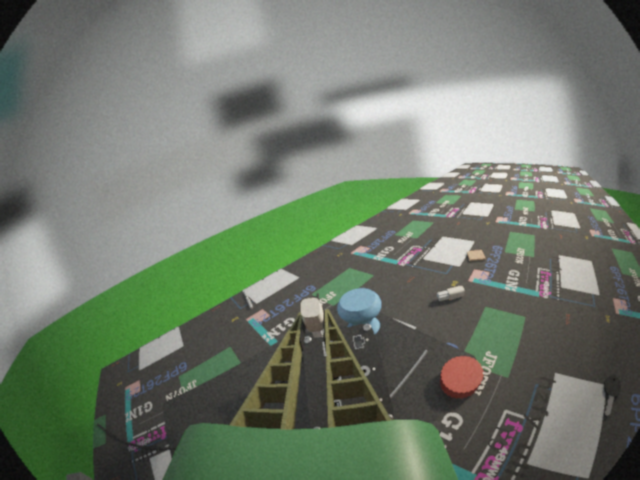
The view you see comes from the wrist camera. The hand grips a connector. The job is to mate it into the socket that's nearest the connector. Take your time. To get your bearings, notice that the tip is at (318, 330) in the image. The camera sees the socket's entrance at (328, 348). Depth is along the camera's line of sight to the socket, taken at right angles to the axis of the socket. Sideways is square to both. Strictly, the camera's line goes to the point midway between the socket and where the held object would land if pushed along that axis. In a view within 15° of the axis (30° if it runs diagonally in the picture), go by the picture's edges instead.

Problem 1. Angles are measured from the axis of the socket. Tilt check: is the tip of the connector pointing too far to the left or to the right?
left

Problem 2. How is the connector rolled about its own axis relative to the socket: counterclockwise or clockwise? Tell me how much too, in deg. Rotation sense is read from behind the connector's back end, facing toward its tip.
2.7° clockwise

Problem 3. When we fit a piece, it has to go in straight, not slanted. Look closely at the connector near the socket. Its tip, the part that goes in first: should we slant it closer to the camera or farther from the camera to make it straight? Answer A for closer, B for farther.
A

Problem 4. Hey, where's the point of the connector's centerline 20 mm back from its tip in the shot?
(314, 320)

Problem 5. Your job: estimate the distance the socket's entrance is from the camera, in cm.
22.2 cm

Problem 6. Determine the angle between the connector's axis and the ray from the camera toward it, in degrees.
22.7

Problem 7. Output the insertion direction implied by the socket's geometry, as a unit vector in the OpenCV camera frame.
[0.22, 0.70, 0.68]

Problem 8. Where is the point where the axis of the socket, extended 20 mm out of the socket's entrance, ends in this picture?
(324, 341)

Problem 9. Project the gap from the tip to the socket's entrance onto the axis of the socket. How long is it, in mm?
Hard to tell from this far: roughly 27 to 50 mm. A closer look would settle it.

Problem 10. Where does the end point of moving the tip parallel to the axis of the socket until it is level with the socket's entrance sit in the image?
(328, 347)
